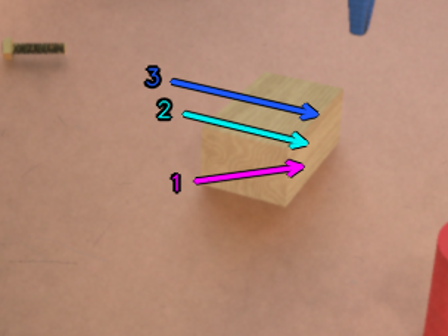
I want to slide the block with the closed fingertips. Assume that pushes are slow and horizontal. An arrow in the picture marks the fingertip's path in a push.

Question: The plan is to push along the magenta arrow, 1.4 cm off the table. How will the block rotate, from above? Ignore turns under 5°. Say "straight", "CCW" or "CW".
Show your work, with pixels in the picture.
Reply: The push goes from (196, 181) to (300, 166).
In the picture, it goes mostly right.
The center of mass is at (274, 134).
The push's line passes below the center of mass.
Pushing right, below the center of mass, turns it counterclockwise.
Answer: CCW
